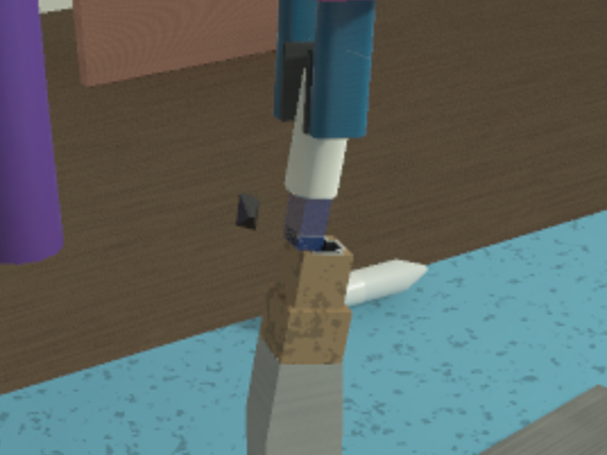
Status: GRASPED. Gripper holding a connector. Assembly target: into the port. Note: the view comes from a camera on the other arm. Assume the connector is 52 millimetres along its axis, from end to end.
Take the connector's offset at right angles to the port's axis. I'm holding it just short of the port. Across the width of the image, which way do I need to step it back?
To the right.

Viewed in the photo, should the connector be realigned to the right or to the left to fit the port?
Right
